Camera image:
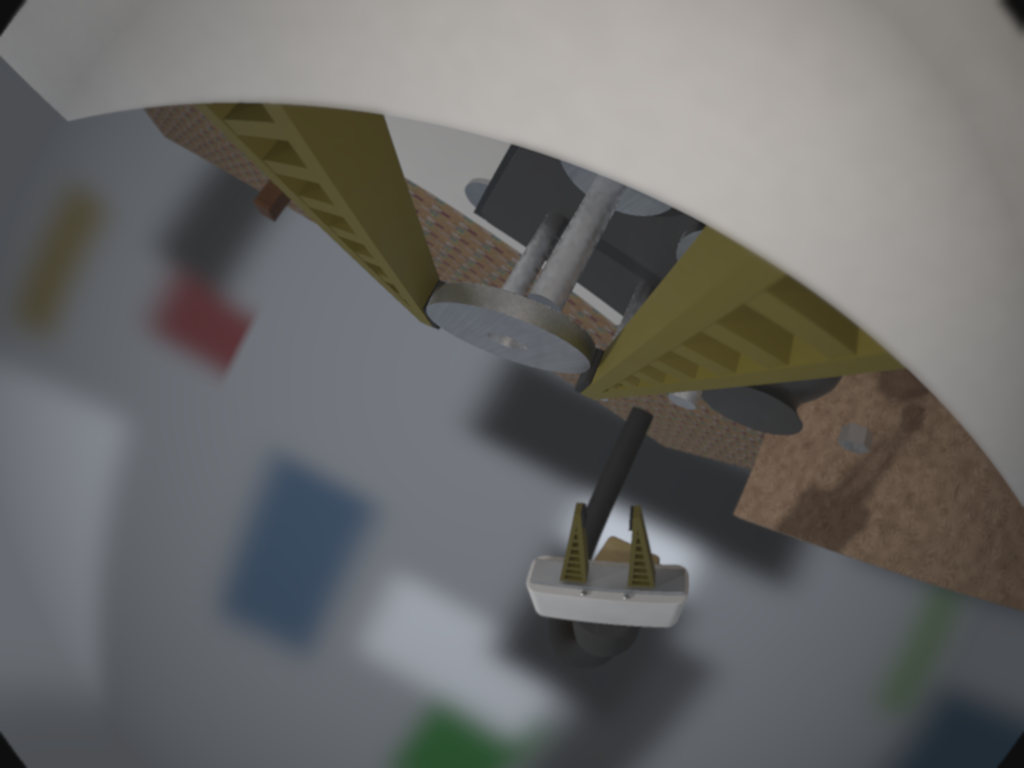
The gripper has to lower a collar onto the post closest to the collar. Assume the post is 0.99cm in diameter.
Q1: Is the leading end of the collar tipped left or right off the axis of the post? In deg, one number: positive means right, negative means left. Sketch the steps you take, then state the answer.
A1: Leading end at [513, 323]
10 mm back along its center line: [500, 360]
If it were straight, that would be at [494, 357]
The difference has a component of 6.2 px right
At about 4.04 px/mm, that's 6.2 / 4.04 = 1.5 mm
Its tail end leans asin(1.5 / 10) = 9° that way, so its leading end points left
Answer: -9
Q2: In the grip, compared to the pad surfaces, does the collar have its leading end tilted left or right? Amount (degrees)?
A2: 5° left
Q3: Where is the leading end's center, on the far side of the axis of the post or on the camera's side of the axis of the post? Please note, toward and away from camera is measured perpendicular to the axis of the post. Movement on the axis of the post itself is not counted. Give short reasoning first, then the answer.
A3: Leading end at [513, 323], post at [544, 304]
Gap along the axis ≈ 9.6 mm
Pushed straight on, it lands at [531, 292]
Its miss has a component of 3.5 px towards the camera
Scale that way ≈ 1.34 px/mm
Offset = 3.5 / 1.34 = 2.6 mm
Answer: camera's side
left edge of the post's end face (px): [527, 295]
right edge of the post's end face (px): [560, 313]
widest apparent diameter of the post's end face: 37 px
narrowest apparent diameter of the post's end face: 13 px
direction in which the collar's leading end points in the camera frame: [0.33, -0.93, 0.13]
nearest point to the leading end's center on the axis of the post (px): [527, 334]
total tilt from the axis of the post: 9°
